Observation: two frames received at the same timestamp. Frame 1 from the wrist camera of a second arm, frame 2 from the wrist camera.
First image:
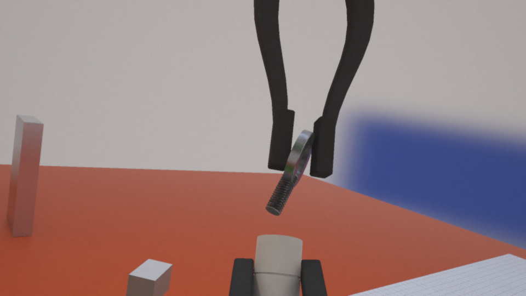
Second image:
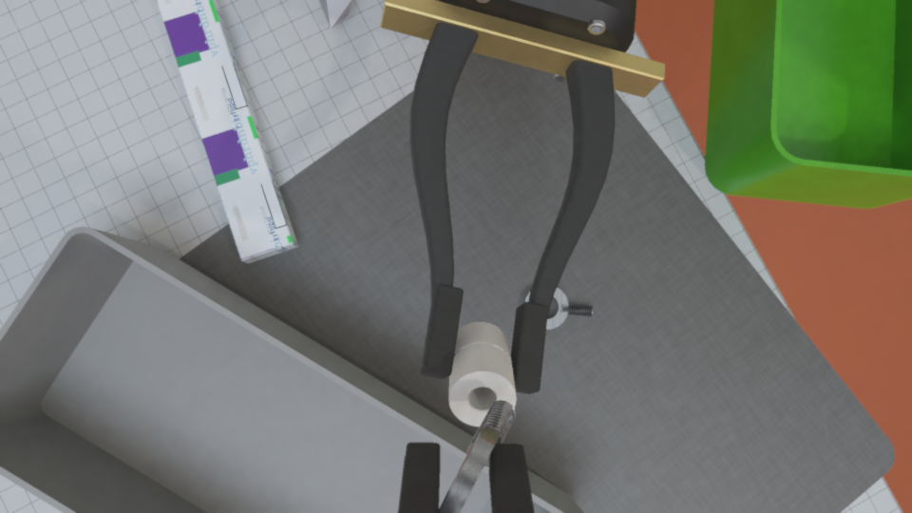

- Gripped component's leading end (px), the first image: (272, 211)
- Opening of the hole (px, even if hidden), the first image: (279, 239)
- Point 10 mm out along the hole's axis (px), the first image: (281, 212)
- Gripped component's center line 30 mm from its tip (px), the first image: (305, 146)
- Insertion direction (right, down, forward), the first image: [-0.10, 0.91, -0.40]
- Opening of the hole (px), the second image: (482, 399)
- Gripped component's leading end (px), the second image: (503, 410)
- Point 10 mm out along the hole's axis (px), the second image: (484, 426)
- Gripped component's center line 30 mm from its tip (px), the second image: (454, 502)
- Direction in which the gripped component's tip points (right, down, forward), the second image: [0.37, -0.38, 0.85]
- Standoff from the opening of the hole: 8.7 mm
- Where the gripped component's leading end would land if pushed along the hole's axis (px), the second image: (501, 387)
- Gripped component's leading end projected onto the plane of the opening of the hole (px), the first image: (270, 236)
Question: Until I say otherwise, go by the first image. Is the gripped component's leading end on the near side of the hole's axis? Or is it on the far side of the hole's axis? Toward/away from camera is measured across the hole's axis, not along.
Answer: Near side
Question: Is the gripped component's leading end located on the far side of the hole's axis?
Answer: No
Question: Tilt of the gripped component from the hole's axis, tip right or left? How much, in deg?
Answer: Left, 21 degrees
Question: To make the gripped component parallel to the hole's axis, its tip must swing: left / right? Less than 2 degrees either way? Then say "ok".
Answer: Right
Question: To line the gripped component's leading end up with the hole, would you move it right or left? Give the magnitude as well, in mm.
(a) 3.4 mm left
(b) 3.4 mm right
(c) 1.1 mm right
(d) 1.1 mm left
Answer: b
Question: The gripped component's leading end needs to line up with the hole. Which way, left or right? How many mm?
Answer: Right, 3.4 mm
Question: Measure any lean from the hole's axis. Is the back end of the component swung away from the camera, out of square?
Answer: Yes
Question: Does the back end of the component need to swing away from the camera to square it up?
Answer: No
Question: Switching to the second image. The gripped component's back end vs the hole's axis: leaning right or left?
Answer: Left
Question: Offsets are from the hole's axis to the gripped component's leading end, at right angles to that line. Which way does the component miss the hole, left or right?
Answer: right
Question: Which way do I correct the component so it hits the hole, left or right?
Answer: left
